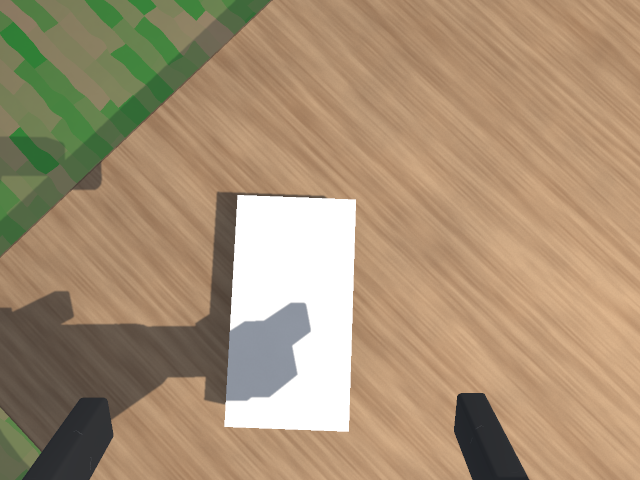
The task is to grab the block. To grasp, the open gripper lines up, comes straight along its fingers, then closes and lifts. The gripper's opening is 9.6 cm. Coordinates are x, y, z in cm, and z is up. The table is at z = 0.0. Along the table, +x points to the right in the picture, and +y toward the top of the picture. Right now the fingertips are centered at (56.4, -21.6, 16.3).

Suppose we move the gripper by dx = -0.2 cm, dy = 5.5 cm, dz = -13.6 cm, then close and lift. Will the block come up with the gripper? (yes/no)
yes

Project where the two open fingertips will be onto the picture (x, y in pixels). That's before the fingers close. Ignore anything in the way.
(211, 255) and (381, 254)

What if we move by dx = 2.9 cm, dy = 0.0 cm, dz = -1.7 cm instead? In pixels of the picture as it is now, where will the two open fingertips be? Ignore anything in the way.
(227, 401) and (532, 398)

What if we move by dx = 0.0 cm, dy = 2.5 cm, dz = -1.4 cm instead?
(135, 321) and (439, 318)

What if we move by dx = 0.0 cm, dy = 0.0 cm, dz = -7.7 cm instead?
(185, 371) and (405, 369)
